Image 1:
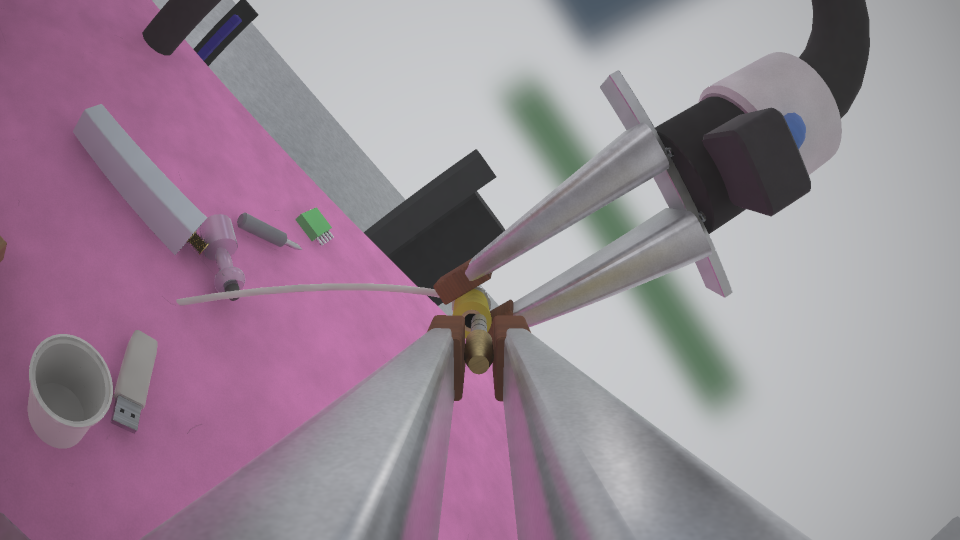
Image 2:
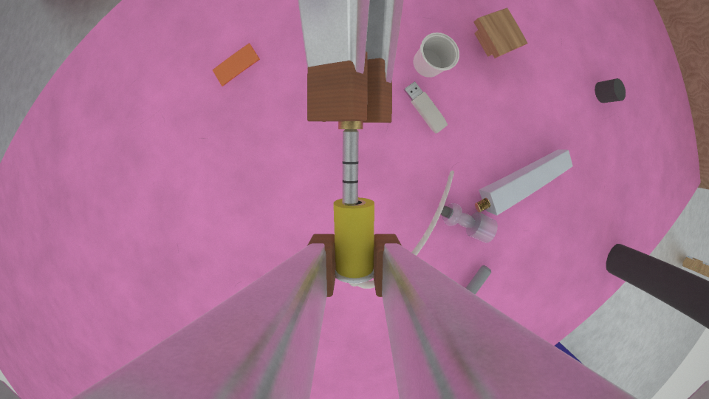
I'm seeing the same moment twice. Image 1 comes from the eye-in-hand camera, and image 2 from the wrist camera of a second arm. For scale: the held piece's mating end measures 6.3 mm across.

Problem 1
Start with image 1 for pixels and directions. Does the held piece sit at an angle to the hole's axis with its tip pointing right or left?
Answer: right
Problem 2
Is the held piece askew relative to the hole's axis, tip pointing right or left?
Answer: right
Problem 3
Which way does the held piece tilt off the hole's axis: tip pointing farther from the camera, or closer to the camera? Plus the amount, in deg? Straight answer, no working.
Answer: 0 degrees
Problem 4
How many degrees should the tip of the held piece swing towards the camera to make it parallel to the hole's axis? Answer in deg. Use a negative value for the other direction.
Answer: 0
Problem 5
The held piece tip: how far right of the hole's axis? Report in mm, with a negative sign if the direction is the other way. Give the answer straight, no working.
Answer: 3
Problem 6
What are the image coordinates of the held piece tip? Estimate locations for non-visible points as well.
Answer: (479, 320)
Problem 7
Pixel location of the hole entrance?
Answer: (471, 320)
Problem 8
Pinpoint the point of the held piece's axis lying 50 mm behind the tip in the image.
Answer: (478, 362)
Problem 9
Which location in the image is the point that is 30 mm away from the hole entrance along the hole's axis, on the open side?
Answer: (472, 342)
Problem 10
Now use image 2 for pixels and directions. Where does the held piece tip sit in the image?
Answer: (350, 203)
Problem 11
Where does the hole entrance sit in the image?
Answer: (353, 202)
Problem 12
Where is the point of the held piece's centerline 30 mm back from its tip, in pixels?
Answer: (350, 129)
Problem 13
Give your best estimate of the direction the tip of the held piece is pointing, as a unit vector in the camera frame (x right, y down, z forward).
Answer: [-0.01, 0.97, 0.24]
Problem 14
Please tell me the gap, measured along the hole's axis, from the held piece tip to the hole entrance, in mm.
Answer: 0 mm
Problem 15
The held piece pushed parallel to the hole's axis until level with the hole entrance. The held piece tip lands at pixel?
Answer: (350, 204)
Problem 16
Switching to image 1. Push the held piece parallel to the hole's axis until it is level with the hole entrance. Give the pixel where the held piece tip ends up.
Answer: (479, 320)
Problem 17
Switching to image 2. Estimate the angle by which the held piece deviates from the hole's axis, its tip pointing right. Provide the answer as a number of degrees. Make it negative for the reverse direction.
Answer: -1
